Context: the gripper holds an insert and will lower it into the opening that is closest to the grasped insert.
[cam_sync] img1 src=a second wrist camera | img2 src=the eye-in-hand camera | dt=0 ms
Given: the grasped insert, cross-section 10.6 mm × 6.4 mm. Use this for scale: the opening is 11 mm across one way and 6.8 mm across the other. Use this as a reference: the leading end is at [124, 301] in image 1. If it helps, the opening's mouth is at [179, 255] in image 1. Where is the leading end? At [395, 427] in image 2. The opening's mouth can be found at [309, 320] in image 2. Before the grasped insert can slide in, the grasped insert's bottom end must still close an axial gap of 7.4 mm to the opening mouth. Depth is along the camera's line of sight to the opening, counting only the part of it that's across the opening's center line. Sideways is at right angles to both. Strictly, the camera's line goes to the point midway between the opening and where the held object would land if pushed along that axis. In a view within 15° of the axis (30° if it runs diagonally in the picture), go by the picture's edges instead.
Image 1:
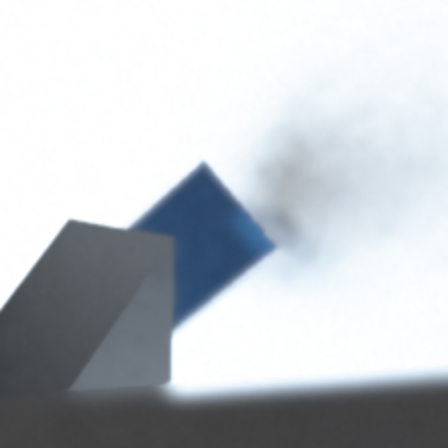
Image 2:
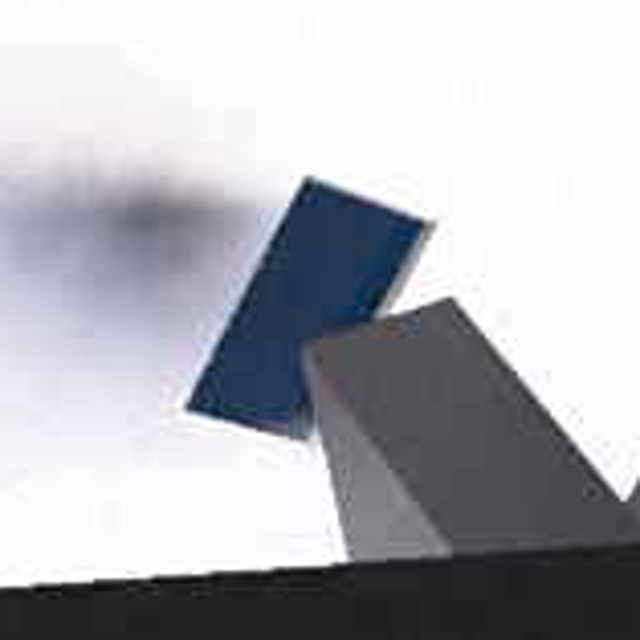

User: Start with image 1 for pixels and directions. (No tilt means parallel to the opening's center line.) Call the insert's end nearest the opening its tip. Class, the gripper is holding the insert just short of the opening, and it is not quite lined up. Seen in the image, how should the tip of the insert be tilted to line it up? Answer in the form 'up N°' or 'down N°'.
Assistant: down 9°
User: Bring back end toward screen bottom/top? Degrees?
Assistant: Toward screen top, 9°
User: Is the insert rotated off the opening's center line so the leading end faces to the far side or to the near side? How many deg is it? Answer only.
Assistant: far side, 1°
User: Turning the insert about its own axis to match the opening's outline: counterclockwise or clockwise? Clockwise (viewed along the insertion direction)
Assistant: clockwise
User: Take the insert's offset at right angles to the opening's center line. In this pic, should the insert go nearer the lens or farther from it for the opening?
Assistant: Farther
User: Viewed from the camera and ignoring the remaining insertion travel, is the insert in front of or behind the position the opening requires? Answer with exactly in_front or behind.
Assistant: in_front
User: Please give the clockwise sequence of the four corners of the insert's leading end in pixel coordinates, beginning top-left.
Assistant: [71, 213], [177, 233], [174, 386], [75, 364]
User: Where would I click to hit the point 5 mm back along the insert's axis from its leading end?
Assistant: [90, 349]
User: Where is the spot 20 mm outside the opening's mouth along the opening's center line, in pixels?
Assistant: [3, 409]
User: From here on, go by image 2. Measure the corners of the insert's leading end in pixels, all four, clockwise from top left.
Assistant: [296, 341], [448, 289], [486, 507], [344, 559]
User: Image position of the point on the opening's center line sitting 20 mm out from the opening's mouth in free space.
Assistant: [570, 585]
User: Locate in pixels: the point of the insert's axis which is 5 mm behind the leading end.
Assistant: [443, 491]
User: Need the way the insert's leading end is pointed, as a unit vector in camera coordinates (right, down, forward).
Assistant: [-0.45, -0.61, 0.66]
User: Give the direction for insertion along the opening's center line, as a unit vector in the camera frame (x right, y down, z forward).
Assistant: [-0.57, -0.62, 0.55]
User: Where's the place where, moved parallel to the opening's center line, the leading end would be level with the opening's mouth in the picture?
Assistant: [304, 334]
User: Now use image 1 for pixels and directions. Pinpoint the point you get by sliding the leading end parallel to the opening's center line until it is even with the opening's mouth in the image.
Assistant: [185, 248]
